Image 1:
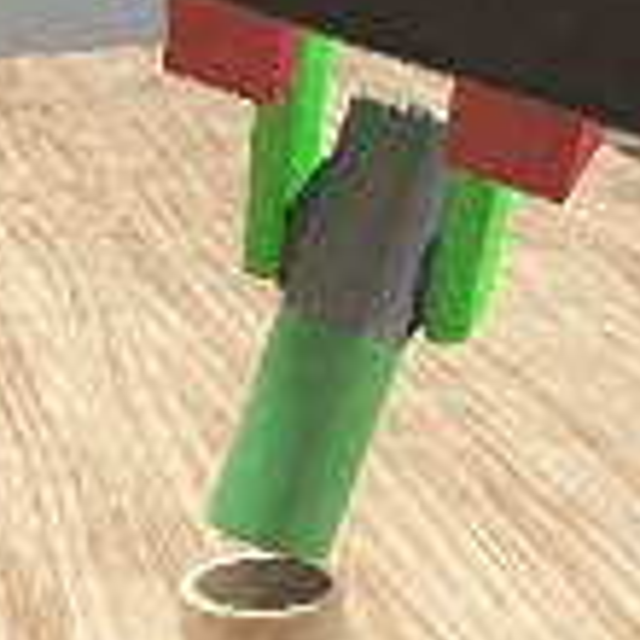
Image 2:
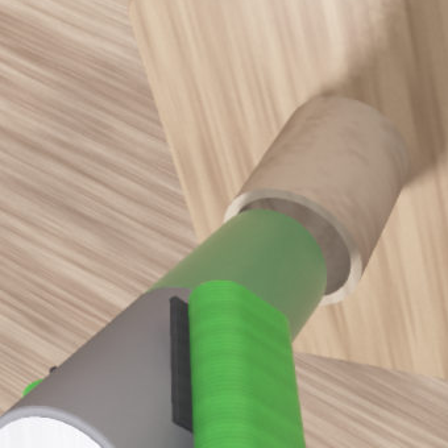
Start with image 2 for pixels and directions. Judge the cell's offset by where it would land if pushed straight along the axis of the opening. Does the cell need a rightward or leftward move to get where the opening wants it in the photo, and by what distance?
Rightward, 2 mm
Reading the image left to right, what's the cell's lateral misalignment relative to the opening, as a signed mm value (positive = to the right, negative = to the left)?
-2 mm
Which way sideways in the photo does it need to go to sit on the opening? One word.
right
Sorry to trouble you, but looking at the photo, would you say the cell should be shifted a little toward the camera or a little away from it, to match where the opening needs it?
away
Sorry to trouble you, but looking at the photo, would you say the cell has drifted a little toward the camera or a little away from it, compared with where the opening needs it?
toward
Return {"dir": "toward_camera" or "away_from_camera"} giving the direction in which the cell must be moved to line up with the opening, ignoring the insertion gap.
{"dir": "away_from_camera"}
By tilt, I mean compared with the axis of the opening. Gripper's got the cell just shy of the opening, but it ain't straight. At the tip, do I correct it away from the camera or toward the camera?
Toward
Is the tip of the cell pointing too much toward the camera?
No
